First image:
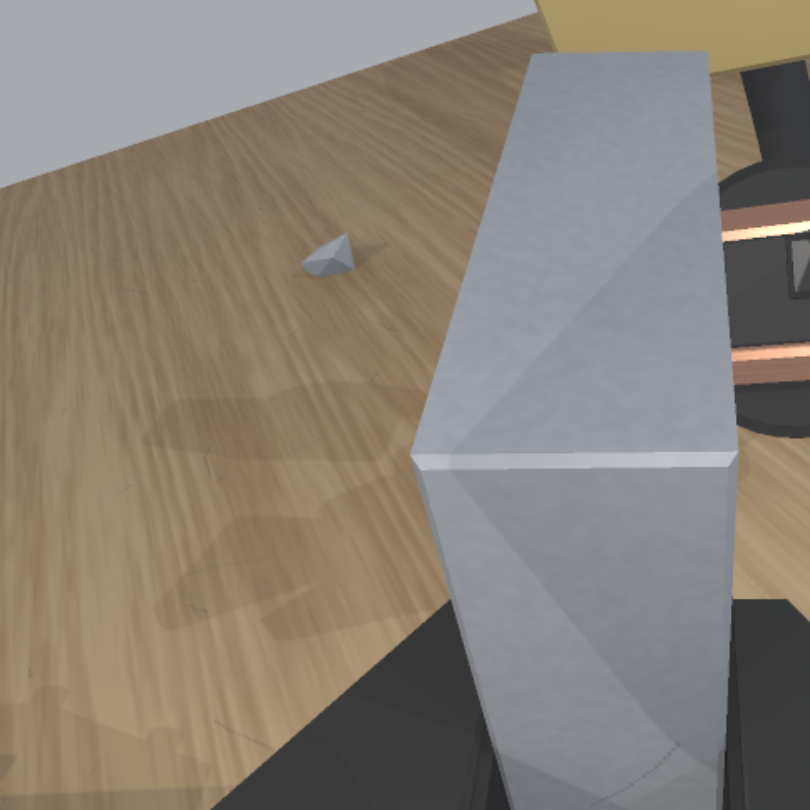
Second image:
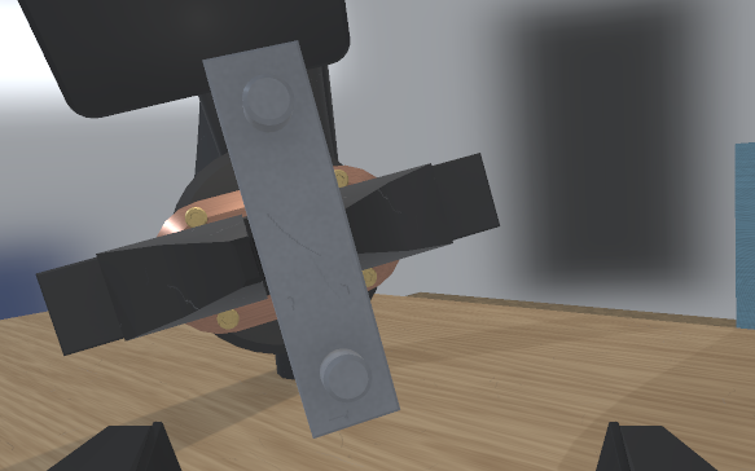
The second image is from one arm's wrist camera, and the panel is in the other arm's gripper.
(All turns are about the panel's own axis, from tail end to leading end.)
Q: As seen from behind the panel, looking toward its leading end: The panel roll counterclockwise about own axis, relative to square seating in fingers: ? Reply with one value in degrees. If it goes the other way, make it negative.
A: +1

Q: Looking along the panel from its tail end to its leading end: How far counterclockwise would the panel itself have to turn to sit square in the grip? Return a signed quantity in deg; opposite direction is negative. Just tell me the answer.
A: -1

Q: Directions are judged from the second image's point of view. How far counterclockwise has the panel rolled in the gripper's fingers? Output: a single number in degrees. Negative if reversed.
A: -1

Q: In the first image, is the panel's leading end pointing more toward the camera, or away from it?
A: Away
